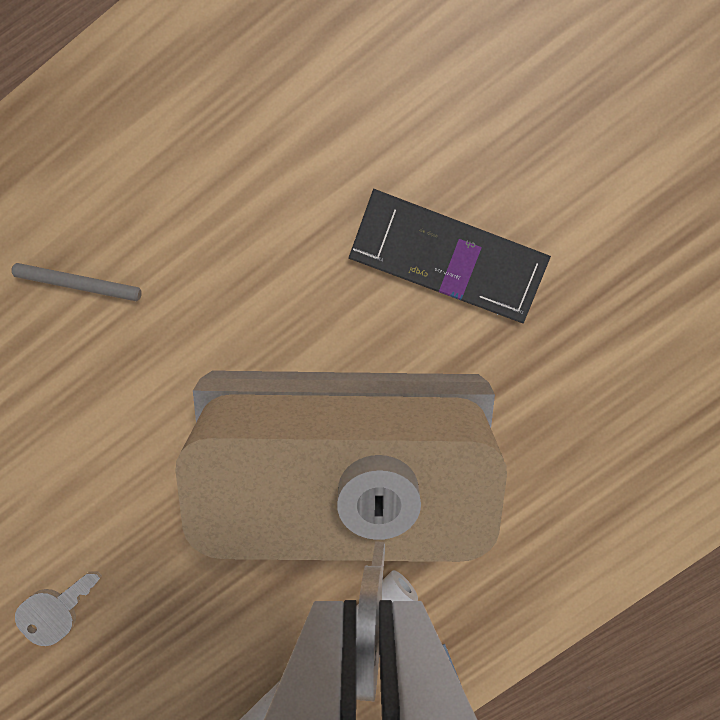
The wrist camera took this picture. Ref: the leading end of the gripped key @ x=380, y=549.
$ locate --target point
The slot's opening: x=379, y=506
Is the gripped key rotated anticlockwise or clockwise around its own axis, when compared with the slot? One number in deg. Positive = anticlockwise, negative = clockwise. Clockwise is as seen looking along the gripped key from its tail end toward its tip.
1

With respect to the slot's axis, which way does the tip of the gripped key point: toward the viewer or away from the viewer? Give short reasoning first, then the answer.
Tip at x=380, y=549
30 mm back along its center line: x=369, y=631
If it were straight, that would be at x=385, y=655
The difference has a component of 21.8 px toward the viewer
At about 3.82 px/mm, that's 21.8 / 3.82 = 5.7 mm
Its tail end leans asin(5.7 / 30) = 11° that way, so its tip points away from the viewer
Answer: Away

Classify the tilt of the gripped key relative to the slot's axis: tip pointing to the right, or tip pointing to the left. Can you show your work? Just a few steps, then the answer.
Tip at x=380, y=549
30 mm back along its center line: x=369, y=631
If it were straight, that would be at x=385, y=655
The difference has a component of 14.5 px to the left
At about 5.2 px/mm, that's 14.5 / 5.2 = 2.8 mm
Its tail end leans asin(2.8 / 30) = 5° that way, so its tip points to the right
Answer: Right

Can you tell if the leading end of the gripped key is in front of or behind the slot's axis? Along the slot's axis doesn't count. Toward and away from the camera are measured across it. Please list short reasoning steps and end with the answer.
Tip at x=380, y=549, slot at x=379, y=506
Gap along the axis ≈ 31.5 mm
Pushed straight in, it lands at x=376, y=474
Its miss has a component of 31.2 px toward the viewer
Scale that way ≈ 2.84 px/mm
Offset = 31.2 / 2.84 = 11.0 mm
Answer: In front
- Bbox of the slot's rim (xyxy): [374, 495, 383, 516]
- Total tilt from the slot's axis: 12°
